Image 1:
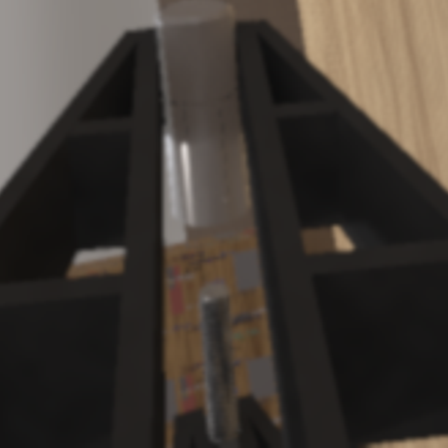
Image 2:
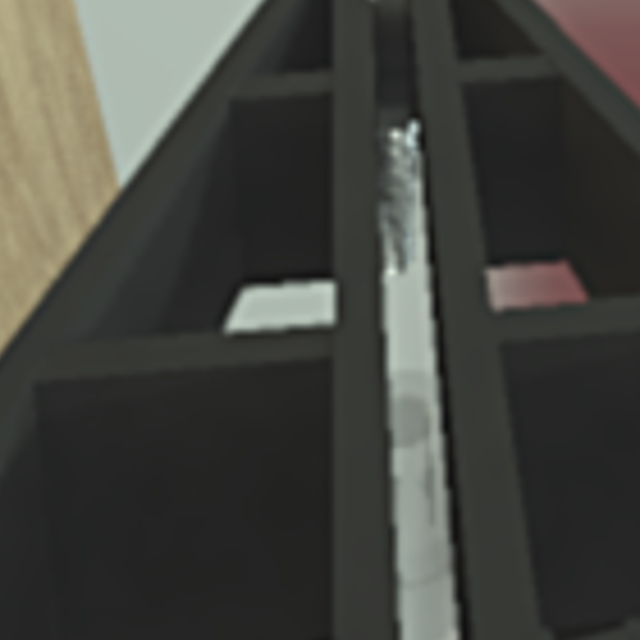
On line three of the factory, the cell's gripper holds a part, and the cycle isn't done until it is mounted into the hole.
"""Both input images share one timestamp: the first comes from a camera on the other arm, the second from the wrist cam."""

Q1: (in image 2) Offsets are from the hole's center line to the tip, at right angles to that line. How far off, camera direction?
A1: 5.1 mm too far from the camera.

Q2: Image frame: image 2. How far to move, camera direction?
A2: 5.1 mm toward the camera.

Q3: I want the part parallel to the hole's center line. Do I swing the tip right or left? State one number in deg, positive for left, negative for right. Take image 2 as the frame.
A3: -1

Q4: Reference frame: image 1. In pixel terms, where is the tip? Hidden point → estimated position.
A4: [214, 290]

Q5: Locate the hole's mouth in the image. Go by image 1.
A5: [211, 207]

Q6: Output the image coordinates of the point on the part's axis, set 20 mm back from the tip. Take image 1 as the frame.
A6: [224, 440]

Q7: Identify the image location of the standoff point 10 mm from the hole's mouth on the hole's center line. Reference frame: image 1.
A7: [218, 286]

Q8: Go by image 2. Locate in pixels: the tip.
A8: [391, 256]

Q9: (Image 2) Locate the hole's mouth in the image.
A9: [402, 420]

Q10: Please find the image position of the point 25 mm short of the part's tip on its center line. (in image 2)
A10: [391, 20]

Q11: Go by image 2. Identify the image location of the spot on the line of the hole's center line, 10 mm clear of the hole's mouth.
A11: [400, 338]

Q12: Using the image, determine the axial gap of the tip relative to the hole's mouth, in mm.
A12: 13.3 mm

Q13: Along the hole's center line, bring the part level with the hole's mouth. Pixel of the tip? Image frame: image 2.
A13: [394, 365]

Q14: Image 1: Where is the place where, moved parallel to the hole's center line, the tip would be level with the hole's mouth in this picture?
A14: [205, 190]
